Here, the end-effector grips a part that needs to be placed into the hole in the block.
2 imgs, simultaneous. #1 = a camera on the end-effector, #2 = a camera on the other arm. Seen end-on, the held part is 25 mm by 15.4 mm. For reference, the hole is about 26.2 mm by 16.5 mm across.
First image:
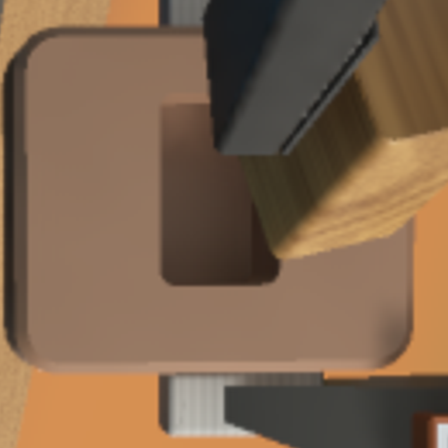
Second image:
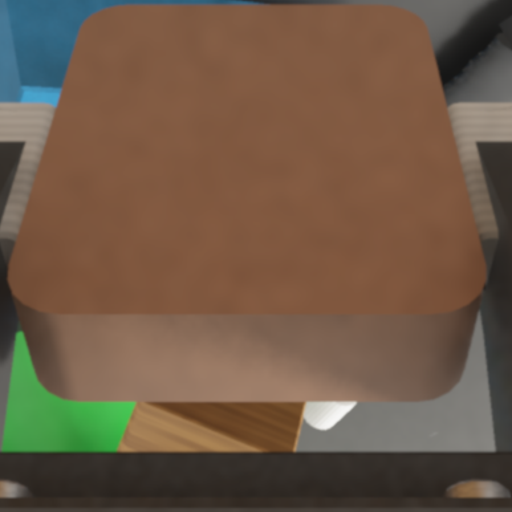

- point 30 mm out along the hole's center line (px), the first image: (282, 176)
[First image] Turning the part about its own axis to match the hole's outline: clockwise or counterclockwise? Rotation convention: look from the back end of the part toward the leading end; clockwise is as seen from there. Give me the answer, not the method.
clockwise
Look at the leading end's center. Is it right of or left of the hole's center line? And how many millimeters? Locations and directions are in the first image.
0 mm
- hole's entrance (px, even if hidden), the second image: (242, 225)
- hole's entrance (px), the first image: (220, 189)
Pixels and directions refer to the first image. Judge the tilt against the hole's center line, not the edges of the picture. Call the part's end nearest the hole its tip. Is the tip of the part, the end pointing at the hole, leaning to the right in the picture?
No
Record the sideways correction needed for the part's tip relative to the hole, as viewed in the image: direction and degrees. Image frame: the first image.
Right, 2°
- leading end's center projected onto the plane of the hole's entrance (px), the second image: (219, 228)
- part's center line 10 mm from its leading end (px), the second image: (210, 427)
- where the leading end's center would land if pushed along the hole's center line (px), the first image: (223, 167)
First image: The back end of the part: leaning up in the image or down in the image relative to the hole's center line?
up
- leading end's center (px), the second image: (228, 391)
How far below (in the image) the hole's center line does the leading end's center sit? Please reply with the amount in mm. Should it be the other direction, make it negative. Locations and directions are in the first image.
-3
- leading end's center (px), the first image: (301, 146)
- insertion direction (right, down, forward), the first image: [-0.04, -0.05, 1.00]
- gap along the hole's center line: 36 mm
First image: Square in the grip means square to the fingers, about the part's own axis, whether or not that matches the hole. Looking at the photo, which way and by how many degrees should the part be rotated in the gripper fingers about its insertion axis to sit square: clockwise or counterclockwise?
clockwise, 13°
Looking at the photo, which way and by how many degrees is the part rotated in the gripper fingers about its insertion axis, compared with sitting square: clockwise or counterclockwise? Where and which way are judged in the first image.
counterclockwise, 13°
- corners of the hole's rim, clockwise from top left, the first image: (159, 93), (280, 92), (279, 284), (160, 286)
